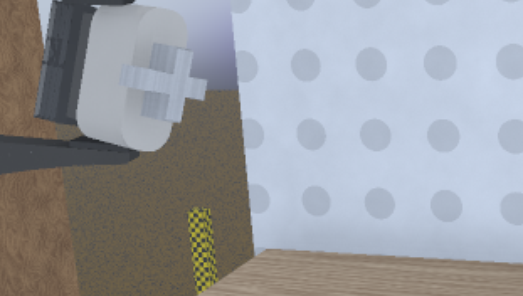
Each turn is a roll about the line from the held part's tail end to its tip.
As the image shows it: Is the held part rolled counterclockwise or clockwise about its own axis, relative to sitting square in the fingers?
clockwise
